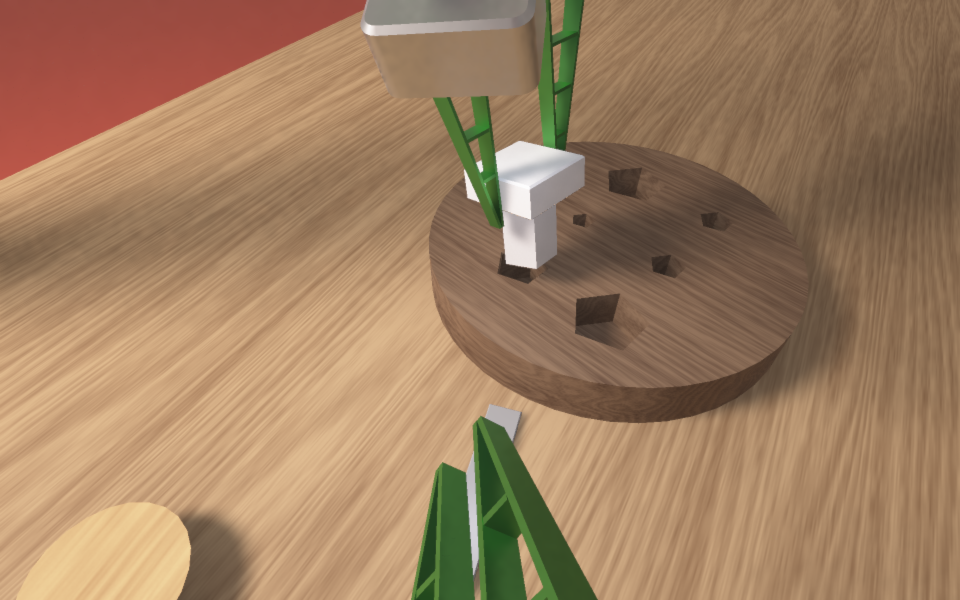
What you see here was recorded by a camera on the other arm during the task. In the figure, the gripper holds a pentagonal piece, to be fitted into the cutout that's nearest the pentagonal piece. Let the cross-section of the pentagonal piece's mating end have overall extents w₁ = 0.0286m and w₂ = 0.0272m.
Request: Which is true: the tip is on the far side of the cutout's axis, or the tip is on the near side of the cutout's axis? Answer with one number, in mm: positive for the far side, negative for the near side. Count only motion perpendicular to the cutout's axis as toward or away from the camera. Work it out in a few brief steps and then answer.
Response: Tip at [529, 256], cutout at [522, 264]
Gap along the axis ≈ 13.3 mm
Pushed straight in, it lands at [528, 273]
Its miss has a component of 8.7 px to the near side
Scale that way ≈ 1.18 px/mm
Offset = 8.7 / 1.18 = 7.4 mm
Final answer: -7.4
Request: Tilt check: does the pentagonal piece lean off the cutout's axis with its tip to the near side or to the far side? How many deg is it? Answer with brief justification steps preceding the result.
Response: If it were straight, the pentagonal piece would be seen about 49° from end-on
It's seen about 58° from end-on
Its top leans 58 - 49 = 9° to the far side, so its tip points to the near side
Final answer: 9° to the near side
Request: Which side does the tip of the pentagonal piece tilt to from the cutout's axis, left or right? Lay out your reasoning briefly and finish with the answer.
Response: Tip at [529, 256]
50 mm back along its center line: [524, 171]
If it were straight, that would be at [536, 178]
The difference has a component of 12.6 px left
At about 2.04 px/mm, that's 12.6 / 2.04 = 6.2 mm
Its top leans asin(6.2 / 50) = 7° that way, so its tip points right
Final answer: Right
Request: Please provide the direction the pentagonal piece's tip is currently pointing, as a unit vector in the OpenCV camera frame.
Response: [0.11, 0.80, 0.60]
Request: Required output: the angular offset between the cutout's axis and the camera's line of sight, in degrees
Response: 48
